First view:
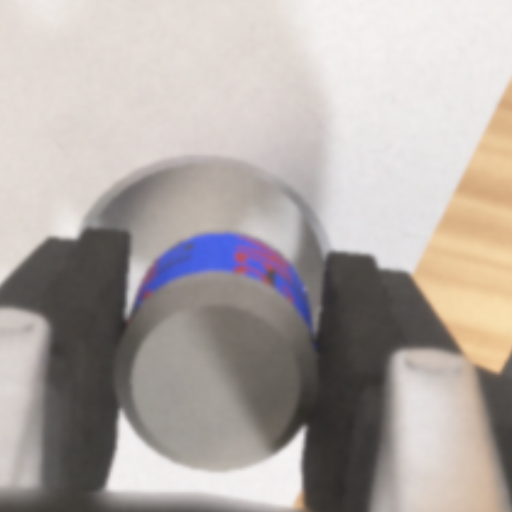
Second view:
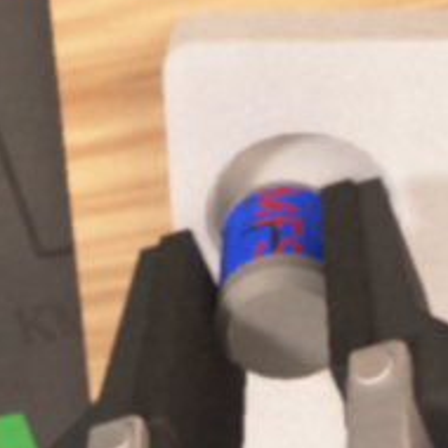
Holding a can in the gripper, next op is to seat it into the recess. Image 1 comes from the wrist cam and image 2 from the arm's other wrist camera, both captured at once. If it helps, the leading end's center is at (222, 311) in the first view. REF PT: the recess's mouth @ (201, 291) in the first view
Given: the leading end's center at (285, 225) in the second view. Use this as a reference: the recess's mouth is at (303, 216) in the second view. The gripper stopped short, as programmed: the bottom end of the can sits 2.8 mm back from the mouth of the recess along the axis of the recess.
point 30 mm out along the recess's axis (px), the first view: (190, 380)
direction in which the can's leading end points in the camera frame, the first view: [0.02, -0.33, 0.94]
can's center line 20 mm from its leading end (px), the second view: (285, 311)
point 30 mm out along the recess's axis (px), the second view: (304, 351)
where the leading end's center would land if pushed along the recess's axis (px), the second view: (285, 215)
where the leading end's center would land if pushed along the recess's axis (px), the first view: (222, 304)
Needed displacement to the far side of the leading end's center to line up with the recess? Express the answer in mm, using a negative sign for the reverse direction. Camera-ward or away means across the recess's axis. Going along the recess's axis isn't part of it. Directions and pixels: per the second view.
0
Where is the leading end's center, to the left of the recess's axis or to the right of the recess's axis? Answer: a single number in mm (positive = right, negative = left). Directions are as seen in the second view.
-3
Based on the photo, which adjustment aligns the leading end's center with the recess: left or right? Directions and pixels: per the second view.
right
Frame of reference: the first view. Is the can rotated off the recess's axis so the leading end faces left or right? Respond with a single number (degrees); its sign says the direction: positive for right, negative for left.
1
